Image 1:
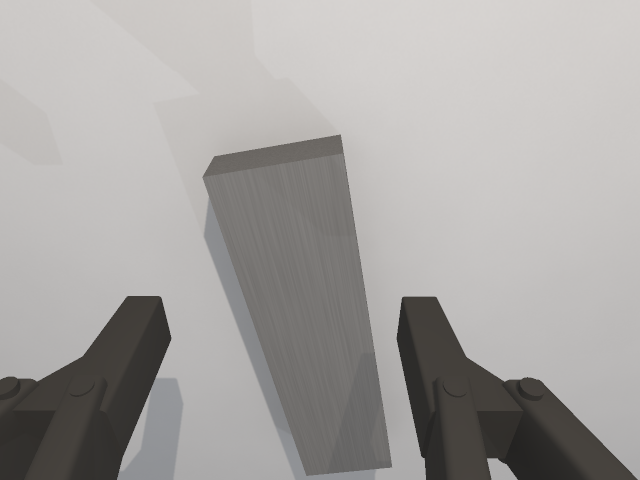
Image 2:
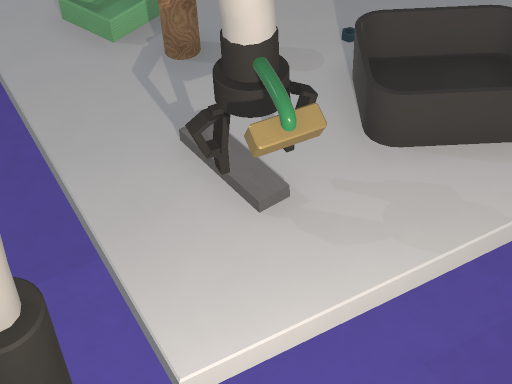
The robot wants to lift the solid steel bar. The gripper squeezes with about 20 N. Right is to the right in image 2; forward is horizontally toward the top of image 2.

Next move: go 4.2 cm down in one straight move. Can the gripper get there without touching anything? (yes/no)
no
